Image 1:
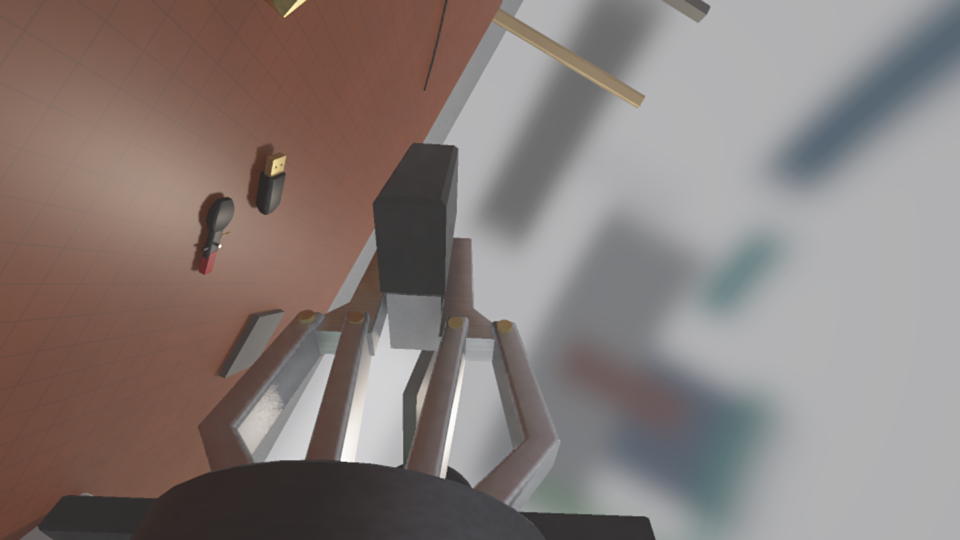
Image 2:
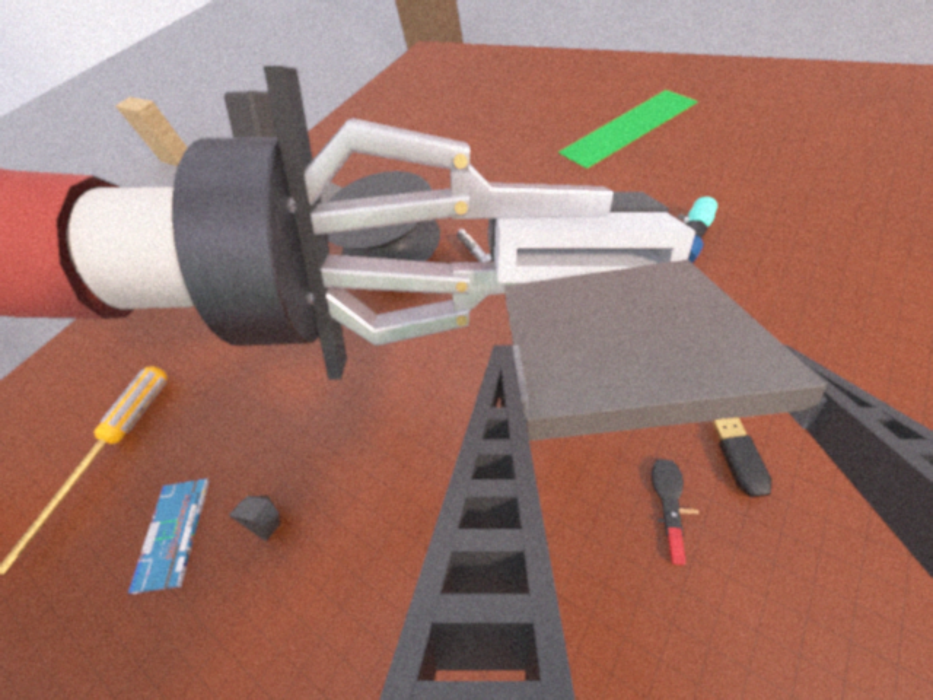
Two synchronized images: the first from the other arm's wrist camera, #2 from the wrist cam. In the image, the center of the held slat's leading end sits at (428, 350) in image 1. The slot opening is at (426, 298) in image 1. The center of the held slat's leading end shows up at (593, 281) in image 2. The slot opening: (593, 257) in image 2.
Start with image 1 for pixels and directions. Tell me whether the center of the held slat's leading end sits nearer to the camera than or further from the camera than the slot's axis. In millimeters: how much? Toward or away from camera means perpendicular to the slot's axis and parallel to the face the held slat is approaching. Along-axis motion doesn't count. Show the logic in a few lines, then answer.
Image 1: leading end at (428, 350), slot at (426, 298)
Image 2: leading end at (593, 281), slot at (593, 257)
Let g be the gap along the axis, d the offset away from image 1's camera, and s the offset to the right in image 1
s ≈ 0.4 mm
In image 1 it looks 23.9 mm out along the axis: 0.82 g - 0.58 d = 23.9
In image 2 it looks 5.8 mm out along the axis: 0.42 g + 0.68 d - 0.6 s = 5.8
Solving: g = 24.7 mm, d = -6.3 mm
Final answer: nearer, 6.3 mm

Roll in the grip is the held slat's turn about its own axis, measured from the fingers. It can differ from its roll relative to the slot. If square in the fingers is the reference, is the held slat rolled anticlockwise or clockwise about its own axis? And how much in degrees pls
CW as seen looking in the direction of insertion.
anticlockwise, 9°

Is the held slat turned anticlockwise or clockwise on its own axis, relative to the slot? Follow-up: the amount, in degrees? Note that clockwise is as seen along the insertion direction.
anticlockwise, 9°

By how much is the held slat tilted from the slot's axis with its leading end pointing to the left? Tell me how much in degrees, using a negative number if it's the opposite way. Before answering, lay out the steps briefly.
Leading end at (428, 350)
20 mm back along its center line: (426, 380)
If it were straight, that would be at (428, 380)
The difference has a component of 1.7 px to the left
At about 2.07 px/mm, that's 1.7 / 2.07 = 0.8 mm
Its tail end leans asin(0.8 / 20) = 2° that way, so its leading end points to the right
Final answer: -2

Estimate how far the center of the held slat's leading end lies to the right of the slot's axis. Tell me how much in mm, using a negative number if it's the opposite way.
0.4

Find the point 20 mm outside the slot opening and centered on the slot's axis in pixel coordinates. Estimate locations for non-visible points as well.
(427, 332)

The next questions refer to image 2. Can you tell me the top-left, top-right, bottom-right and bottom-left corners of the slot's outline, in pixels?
(516, 247), (673, 247), (668, 266), (515, 266)

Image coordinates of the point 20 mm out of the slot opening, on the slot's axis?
(609, 279)

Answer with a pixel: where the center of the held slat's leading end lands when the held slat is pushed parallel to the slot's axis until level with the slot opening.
(575, 254)

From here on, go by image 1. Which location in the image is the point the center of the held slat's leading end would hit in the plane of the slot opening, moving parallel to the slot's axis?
(427, 306)

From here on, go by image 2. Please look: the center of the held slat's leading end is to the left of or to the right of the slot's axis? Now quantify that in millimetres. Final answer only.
left, 6.4 mm
